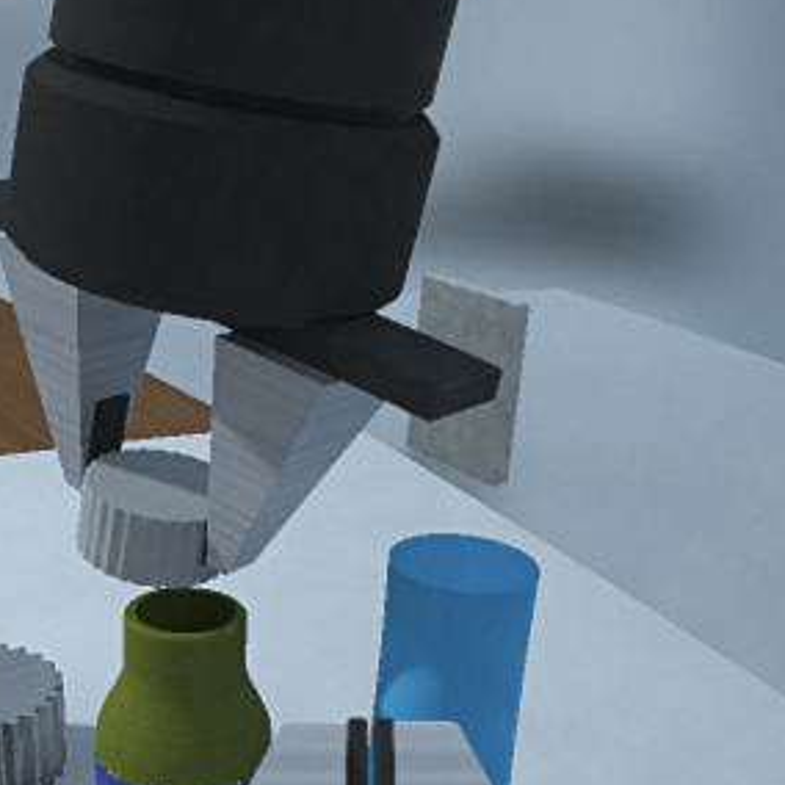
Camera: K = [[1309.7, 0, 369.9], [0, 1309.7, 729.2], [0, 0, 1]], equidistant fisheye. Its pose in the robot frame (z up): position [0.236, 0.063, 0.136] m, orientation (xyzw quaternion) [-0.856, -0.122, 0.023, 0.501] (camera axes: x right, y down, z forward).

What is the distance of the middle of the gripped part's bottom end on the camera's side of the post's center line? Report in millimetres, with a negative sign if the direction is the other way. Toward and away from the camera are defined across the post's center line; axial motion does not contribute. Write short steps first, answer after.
Lower end at [152, 547], post at [185, 611]
Gap along the axis ≈ 9.2 mm
Pushed straight on, it lands at [152, 591]
Its miss has a component of 19.2 px further from the camera
Scale that way ≈ 2.18 px/mm
Offset = 19.2 / 2.18 = 8.8 mm
Final answer: -8.8
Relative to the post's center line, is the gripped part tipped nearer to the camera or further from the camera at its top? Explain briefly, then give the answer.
If it were straight, the gripped part would be seen about 68° from end-on
It's seen about 61° from end-on
Its top leans 68 - 61 = 7° nearer to the camera, so its lower end points further from the camera
Final answer: Nearer
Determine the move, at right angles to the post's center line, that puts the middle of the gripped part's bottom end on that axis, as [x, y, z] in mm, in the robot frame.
[9.2, -5.9, 0.0]
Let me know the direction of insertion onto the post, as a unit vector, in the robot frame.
[0.00, 0.00, -1.00]
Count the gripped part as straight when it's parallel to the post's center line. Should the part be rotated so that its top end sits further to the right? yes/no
no
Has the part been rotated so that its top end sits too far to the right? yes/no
yes
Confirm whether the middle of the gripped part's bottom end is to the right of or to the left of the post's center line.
Left
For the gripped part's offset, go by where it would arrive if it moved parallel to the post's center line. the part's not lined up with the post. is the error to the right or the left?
to the left
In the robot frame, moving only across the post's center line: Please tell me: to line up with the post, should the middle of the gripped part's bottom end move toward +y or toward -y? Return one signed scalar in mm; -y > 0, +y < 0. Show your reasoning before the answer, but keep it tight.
Move to the right ≈ 6.5 mm, along [0.93, 0.36, 0.00]
Move further from the camera ≈ -8.8 mm, along [-0.36, 0.93, 0.00]
y: 6.5 × 0.36 + -8.8 × 0.93 = -5.8 mm
Final answer: 5.8
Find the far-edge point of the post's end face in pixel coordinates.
[185, 586]
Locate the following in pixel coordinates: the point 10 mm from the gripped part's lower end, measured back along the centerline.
[160, 501]
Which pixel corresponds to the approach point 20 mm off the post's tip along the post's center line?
[188, 511]
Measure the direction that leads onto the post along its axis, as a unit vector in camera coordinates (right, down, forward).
[-0.08, 0.86, 0.50]
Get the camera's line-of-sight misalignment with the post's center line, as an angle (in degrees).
65°
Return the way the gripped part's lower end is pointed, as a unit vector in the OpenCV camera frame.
[-0.22, 0.79, 0.57]
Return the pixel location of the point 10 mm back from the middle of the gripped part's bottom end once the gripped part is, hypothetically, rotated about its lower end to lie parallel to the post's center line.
[153, 498]
